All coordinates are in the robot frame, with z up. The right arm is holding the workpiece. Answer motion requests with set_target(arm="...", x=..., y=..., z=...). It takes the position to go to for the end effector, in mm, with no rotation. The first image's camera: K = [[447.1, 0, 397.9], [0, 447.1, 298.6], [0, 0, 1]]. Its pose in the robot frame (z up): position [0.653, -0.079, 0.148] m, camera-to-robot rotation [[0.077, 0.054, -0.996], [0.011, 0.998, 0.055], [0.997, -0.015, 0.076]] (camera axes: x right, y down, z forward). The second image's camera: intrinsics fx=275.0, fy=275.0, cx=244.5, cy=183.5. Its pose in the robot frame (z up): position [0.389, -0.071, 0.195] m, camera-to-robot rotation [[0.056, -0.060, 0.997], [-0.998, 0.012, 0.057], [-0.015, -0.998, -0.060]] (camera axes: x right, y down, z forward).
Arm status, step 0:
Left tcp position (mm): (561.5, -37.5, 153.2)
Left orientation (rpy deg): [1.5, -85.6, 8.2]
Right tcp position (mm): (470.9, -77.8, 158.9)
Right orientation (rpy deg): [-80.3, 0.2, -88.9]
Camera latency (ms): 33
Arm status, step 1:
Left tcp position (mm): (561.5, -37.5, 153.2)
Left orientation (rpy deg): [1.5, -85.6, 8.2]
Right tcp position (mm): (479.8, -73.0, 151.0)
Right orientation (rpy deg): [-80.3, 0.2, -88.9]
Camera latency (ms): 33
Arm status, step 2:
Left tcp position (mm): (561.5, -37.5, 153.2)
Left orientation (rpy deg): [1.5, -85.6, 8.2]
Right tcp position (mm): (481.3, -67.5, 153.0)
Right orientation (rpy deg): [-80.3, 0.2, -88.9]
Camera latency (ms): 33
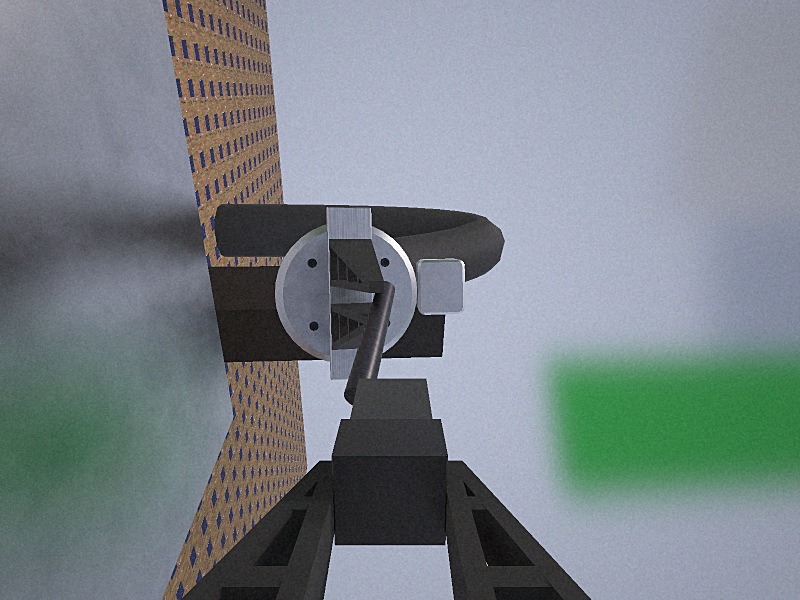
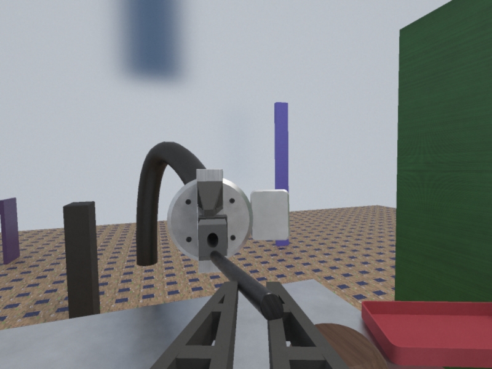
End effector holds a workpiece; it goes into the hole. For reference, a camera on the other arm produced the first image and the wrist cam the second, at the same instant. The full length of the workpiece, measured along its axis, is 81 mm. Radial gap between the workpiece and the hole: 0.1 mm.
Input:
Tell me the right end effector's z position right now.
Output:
153.0

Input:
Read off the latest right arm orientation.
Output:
[-80.3, 0.2, -88.9]

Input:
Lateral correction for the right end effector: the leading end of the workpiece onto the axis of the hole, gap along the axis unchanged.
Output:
set_target(arm="right", x=481.7, y=-65.8, z=162.2)

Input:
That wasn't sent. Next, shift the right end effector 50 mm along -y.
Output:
set_target(arm="right", x=481.3, y=-117.5, z=153.0)
